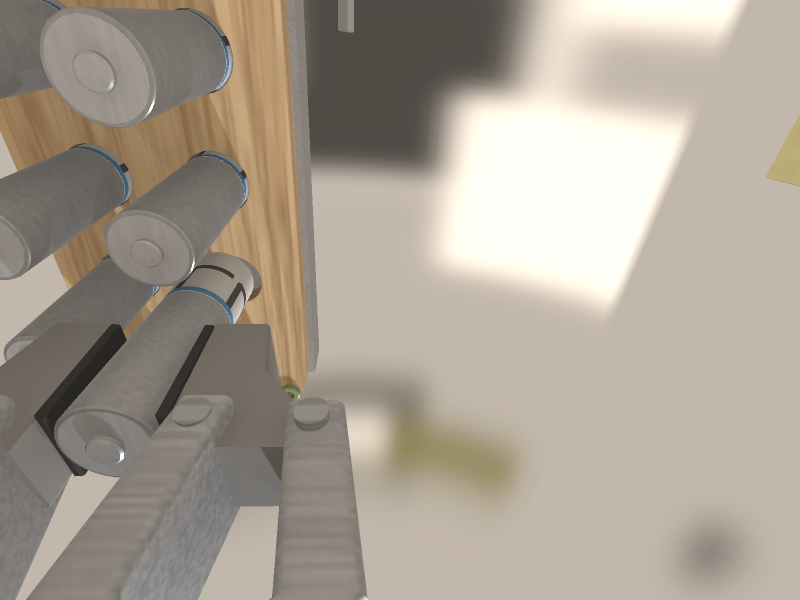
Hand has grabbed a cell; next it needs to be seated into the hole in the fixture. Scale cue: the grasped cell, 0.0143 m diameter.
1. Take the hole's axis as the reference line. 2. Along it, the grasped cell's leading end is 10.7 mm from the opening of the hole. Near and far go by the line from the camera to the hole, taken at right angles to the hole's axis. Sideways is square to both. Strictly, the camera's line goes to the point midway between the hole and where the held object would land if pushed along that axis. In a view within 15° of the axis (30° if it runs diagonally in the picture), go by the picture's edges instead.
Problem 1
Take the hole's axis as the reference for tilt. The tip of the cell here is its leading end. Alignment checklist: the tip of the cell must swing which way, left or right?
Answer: left
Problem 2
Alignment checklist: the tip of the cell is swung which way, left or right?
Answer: right
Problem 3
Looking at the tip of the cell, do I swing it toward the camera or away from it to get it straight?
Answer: Toward
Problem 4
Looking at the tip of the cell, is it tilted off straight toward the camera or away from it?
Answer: Away
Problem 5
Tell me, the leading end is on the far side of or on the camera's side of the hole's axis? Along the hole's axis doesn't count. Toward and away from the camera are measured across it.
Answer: Camera's side
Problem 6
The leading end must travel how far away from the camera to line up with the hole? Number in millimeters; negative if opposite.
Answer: +7
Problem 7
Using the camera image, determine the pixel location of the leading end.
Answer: (223, 278)
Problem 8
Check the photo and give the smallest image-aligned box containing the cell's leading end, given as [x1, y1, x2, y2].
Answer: [192, 251, 254, 304]
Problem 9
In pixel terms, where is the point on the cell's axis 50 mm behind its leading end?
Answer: (108, 446)
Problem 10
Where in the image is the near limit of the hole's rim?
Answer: (245, 260)
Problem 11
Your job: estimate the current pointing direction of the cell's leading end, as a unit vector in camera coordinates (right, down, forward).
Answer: [-0.04, -0.51, 0.86]
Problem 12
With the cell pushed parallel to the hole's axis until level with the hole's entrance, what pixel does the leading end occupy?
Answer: (236, 257)
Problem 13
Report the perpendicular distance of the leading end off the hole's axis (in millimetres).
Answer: 7 mm
